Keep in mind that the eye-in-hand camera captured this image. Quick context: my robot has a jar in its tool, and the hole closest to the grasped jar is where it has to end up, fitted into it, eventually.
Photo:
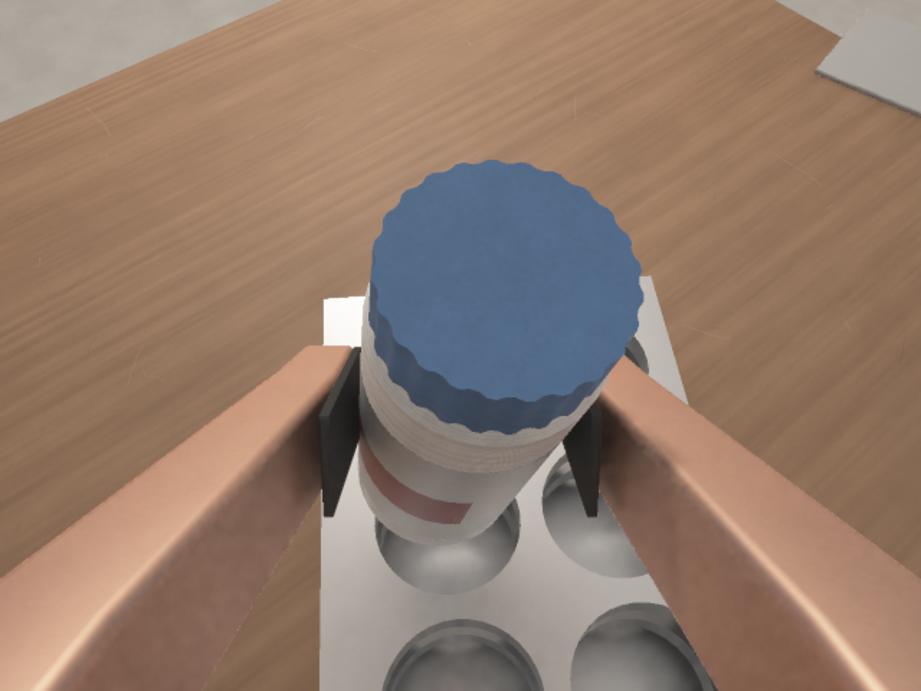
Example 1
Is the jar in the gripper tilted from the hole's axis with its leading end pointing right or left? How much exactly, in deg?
left, 7 degrees
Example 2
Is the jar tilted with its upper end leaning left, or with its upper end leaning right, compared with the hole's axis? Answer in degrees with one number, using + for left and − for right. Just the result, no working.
-7
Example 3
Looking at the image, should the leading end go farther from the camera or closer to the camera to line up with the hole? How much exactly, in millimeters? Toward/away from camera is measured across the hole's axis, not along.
0 mm
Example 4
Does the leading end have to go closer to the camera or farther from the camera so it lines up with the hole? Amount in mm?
0 mm
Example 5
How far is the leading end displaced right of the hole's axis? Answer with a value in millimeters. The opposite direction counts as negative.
-2
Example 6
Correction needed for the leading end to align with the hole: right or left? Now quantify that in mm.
right, 2 mm
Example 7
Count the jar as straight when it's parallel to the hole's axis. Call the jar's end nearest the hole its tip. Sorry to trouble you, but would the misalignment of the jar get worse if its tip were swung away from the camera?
Yes
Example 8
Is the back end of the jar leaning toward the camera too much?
Yes
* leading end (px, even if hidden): [436, 468]
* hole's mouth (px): [447, 520]
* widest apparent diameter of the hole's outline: 146 px
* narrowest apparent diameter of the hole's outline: 140 px
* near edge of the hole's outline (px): [451, 594]
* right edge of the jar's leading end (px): [503, 466]
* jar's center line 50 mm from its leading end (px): [466, 388]
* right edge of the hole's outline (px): [520, 515]
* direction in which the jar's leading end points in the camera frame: [-0.13, 0.42, 0.90]
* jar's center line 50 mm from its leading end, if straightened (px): [428, 348]
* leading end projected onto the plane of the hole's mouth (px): [439, 522]
